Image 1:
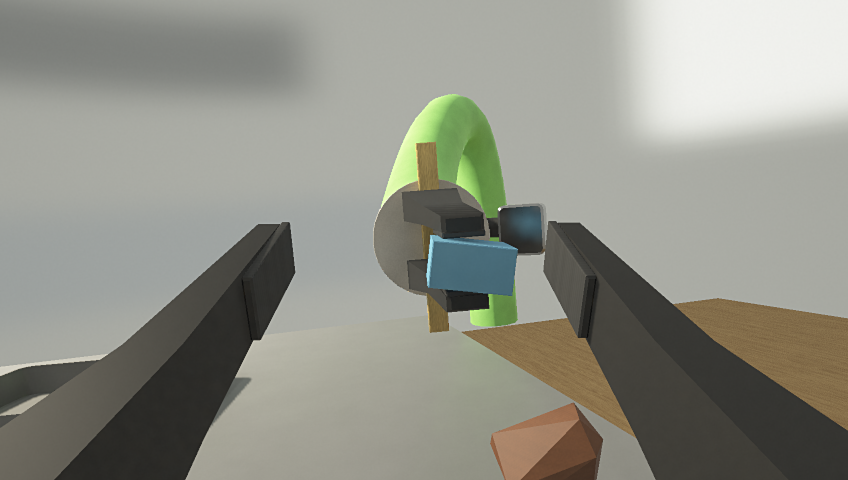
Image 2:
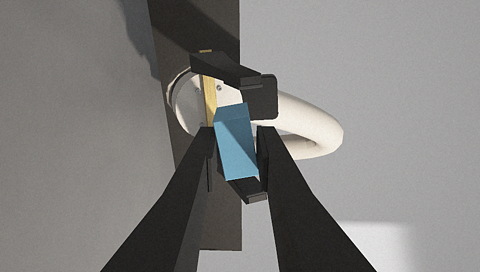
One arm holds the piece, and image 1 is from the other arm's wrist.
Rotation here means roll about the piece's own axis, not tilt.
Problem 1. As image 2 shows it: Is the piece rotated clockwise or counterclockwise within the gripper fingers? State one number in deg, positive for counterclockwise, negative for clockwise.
10
